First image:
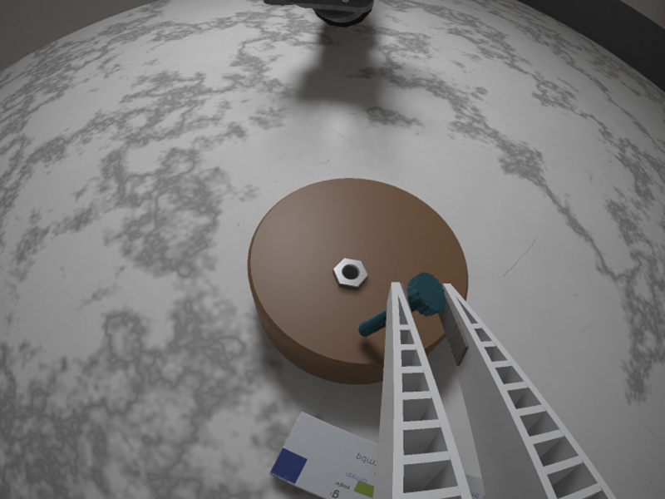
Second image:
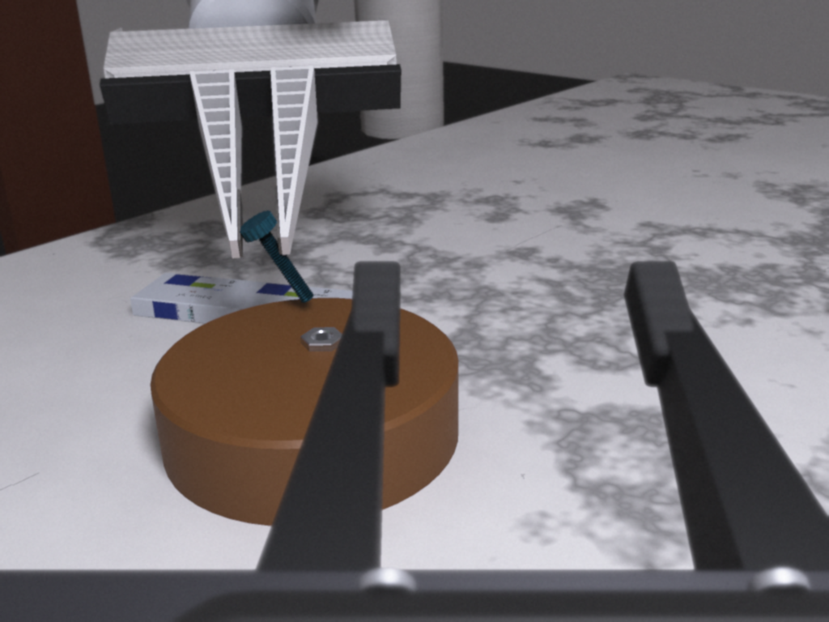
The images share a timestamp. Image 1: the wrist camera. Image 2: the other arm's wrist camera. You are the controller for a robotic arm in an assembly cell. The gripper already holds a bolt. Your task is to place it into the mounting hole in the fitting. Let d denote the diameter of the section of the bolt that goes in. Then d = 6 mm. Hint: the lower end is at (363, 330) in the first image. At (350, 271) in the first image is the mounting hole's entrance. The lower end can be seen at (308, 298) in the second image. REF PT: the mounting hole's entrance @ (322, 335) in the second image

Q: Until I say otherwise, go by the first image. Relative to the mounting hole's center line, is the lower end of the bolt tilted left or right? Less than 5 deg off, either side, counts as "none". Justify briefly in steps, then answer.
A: Lower end at (363, 330)
30 mm back along its center line: (414, 301)
If it were straight, that would be at (377, 296)
The difference has a component of 39.0 px right
At about 2.94 px/mm, that's 39.0 / 2.94 = 13.3 mm
Its rear end leans asin(13.3 / 30) = 26° that way, so its lower end points left
Answer: Left

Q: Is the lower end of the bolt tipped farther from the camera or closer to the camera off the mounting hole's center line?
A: Closer

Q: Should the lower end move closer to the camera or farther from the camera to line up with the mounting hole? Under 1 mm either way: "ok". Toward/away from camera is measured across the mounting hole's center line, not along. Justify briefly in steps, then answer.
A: The first image: lower end at (363, 330), mounting hole at (350, 271)
The second image: lower end at (308, 298), mounting hole at (322, 335)
Let g be the gap along the axis, d the offset away from the first image's camera, and s the offset to the right in the first image
s ≈ 12.4 mm
In the first image it looks -21.9 mm out along the axis: 0.53 g + 0.85 d - 0.06 s = -21.9
In the second image it looks 15.1 mm out along the axis: 0.89 g - 0.43 d + 0.12 s = 15.1
Solving: g = 2.5 mm, d = -26.5 mm
Answer: Farther

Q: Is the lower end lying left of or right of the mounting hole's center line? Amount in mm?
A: 12.4 mm right
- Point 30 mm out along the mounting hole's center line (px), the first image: (360, 230)
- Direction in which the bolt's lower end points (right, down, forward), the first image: [-0.53, 0.49, 0.69]
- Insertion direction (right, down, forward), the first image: [-0.07, 0.57, 0.82]
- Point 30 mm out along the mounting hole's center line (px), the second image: (316, 260)
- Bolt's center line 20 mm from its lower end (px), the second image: (280, 259)
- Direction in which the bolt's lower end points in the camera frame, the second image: [0.48, 0.76, 0.44]
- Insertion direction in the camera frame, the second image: [0.02, 0.90, 0.43]
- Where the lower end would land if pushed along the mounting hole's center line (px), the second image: (308, 304)
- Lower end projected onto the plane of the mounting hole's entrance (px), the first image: (362, 332)
